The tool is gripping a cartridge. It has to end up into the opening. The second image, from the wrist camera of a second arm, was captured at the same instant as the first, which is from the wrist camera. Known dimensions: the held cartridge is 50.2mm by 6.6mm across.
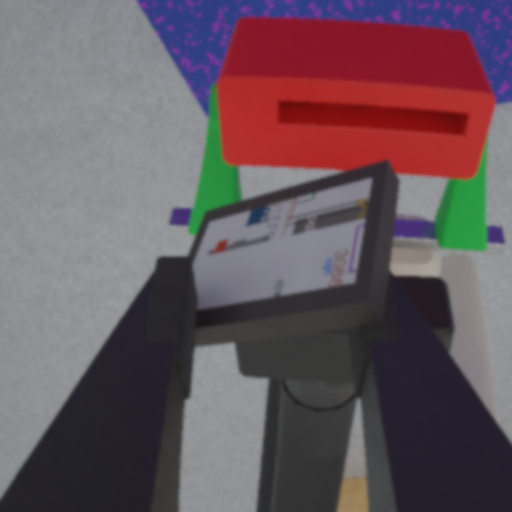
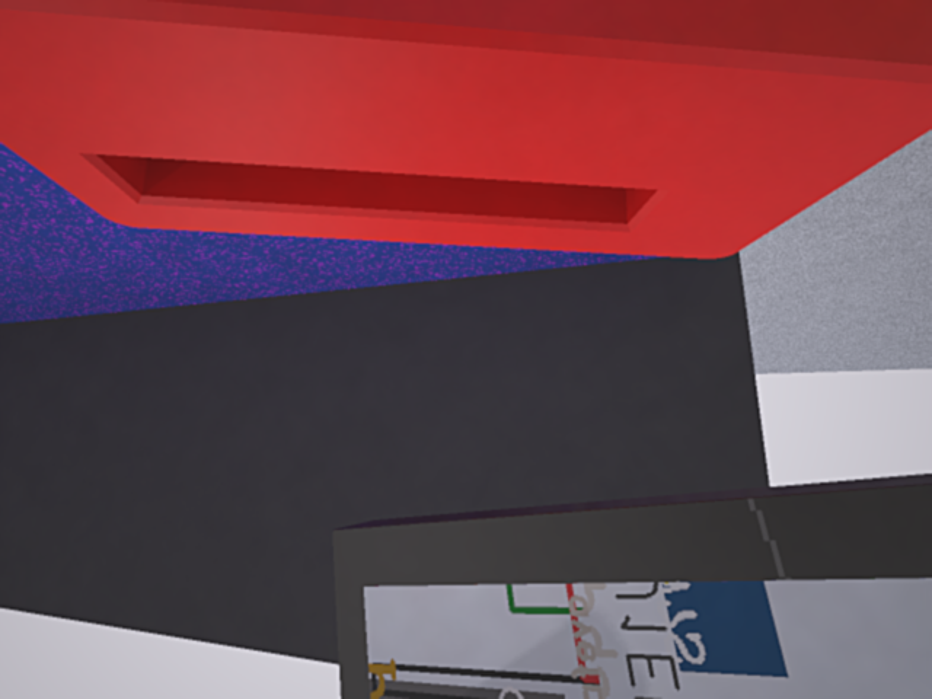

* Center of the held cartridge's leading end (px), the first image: (295, 196)
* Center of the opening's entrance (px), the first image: (373, 118)
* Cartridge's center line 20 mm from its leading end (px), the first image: (277, 261)
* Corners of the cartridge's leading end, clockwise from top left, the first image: (205, 210), (388, 158), (400, 180), (220, 227)
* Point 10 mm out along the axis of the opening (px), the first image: (375, 140)
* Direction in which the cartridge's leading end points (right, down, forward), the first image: [0.22, -0.78, 0.58]
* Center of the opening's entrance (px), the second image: (389, 197)
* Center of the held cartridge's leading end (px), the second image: (607, 503)
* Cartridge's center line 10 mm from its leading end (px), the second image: (633, 644)
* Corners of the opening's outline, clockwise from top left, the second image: (90, 157), (660, 193), (627, 229), (140, 201)
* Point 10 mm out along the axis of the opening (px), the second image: (383, 294)
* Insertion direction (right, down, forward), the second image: [0.03, -0.98, 0.21]
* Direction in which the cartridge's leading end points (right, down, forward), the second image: [-0.12, -0.96, 0.25]
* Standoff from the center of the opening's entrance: 2.79 cm
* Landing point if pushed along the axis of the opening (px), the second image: (595, 185)
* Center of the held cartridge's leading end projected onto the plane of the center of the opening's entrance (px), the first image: (301, 127)

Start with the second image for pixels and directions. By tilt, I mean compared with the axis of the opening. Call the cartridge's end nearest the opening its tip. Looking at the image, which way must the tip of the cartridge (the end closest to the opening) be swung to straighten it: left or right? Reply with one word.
right

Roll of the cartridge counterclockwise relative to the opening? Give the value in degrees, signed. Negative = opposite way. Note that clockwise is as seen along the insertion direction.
30.5

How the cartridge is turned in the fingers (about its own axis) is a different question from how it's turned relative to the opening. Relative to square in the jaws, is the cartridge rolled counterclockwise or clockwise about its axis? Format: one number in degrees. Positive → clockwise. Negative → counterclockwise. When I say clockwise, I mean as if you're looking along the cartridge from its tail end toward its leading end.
-31.4

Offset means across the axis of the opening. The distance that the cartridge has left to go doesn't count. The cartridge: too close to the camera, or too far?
Too close

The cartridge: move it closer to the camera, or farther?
Farther

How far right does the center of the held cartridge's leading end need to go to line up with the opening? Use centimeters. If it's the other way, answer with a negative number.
-1.95

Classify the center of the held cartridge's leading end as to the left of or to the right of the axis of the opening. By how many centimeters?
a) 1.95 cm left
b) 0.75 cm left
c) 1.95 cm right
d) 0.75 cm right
c

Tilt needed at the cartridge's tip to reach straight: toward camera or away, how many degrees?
Toward, 2.0°

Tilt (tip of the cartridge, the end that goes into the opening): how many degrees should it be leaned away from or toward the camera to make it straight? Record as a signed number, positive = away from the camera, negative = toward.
-2.0°

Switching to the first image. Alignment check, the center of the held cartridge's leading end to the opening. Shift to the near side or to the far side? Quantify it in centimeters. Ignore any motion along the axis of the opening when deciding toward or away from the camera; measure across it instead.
0.32 cm to the near side
